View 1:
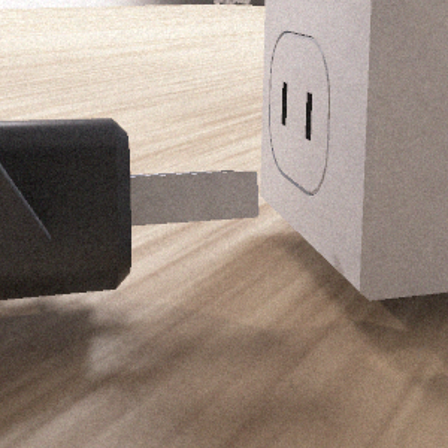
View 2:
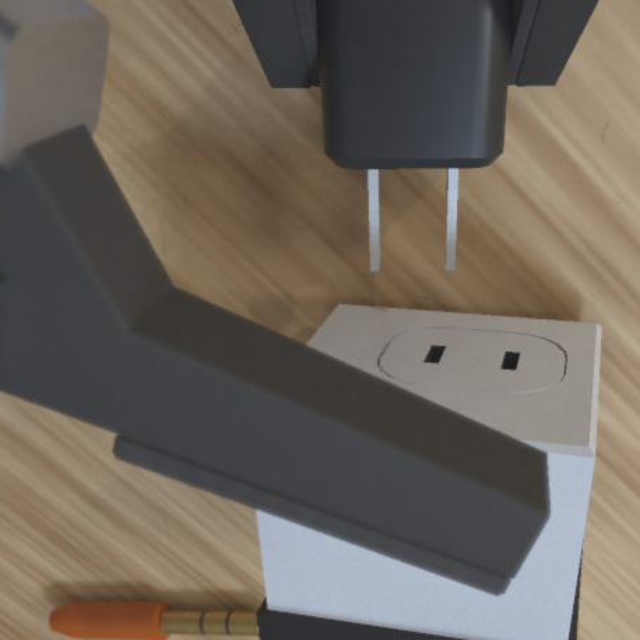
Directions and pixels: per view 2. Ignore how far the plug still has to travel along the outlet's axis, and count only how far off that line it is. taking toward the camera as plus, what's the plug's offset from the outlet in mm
-11.7 mm
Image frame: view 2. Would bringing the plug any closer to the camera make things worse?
No
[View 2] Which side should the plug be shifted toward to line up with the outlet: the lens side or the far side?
the lens side
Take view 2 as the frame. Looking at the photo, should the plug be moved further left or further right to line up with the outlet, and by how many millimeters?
Further right, 10.6 mm
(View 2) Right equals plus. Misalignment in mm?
-10.6 mm
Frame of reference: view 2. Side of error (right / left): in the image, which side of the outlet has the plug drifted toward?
Left
